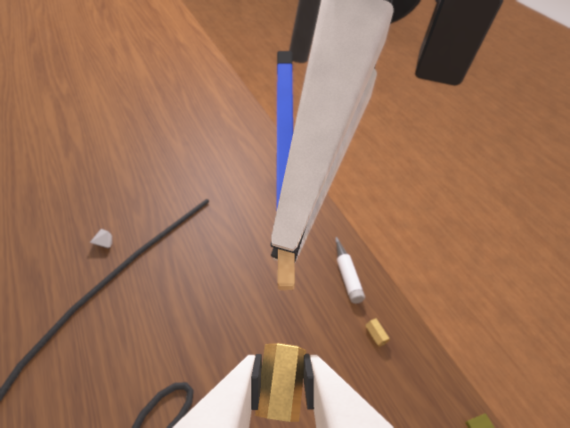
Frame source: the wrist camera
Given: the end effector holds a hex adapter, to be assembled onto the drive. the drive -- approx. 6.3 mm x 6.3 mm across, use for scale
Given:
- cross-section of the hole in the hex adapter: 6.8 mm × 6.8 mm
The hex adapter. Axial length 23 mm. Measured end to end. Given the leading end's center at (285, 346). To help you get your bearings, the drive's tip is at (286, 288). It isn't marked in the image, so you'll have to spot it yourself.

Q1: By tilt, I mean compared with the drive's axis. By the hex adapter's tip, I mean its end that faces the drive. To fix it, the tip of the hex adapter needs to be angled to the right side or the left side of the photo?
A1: It needs to be angled to the left side.
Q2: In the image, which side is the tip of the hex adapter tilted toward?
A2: Right
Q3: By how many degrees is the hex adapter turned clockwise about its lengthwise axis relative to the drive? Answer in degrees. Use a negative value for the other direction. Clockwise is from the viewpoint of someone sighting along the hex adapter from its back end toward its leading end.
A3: -24
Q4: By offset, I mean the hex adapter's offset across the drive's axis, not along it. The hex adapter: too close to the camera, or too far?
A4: Too far
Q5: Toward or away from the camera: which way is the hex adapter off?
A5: Away from the camera
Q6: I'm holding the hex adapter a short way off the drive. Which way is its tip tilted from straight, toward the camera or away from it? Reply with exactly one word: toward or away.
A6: toward
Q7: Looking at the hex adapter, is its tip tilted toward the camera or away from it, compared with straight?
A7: toward
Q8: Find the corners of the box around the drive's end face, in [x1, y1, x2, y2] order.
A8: [279, 285, 293, 290]
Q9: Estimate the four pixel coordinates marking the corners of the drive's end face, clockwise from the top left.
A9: (279, 285), (293, 285), (293, 290), (279, 290)
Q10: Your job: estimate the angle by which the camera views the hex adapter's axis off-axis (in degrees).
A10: 84
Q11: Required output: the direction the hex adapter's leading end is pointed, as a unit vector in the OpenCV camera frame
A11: [0.13, -0.90, 0.41]
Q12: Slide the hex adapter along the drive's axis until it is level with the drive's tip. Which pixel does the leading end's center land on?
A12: (285, 291)
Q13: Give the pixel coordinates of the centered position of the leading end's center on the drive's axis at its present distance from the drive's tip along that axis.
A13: (286, 344)
